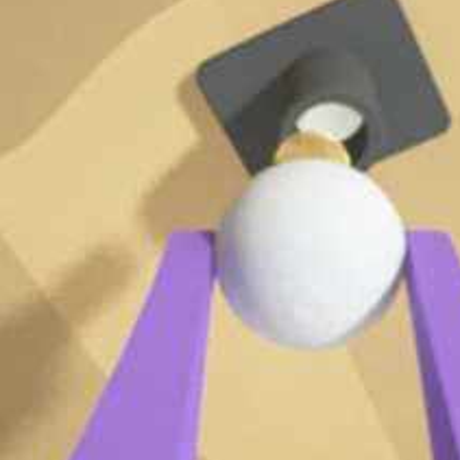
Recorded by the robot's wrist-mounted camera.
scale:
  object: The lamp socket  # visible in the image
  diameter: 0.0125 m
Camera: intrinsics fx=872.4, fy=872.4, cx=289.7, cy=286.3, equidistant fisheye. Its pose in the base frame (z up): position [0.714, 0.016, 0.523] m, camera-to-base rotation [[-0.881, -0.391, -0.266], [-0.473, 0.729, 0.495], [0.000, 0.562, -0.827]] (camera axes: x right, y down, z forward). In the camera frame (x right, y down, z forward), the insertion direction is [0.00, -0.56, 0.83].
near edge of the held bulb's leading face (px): [308, 130]
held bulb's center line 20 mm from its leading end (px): [310, 228]

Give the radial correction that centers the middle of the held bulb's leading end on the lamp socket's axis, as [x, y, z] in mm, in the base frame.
[-3.0, -1.8, 0.0]
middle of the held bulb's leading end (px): [311, 163]
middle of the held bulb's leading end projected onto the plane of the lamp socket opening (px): [310, 139]
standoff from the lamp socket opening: 9 mm

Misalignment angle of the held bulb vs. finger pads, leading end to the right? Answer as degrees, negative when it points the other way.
2
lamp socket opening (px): [331, 138]

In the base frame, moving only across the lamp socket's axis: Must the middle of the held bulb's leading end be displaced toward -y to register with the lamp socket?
yes

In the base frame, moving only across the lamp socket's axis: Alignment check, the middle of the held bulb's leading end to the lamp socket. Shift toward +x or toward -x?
-x

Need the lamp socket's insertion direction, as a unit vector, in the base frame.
[0.00, 0.00, -1.00]
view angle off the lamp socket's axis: 25°
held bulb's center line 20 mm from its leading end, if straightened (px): [314, 228]

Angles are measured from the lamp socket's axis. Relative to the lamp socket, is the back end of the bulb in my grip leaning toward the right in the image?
No

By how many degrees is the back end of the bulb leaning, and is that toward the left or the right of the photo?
2°, toward the left.
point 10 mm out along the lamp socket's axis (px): [334, 165]

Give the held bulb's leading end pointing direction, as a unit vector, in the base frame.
[-0.03, -0.01, -1.00]
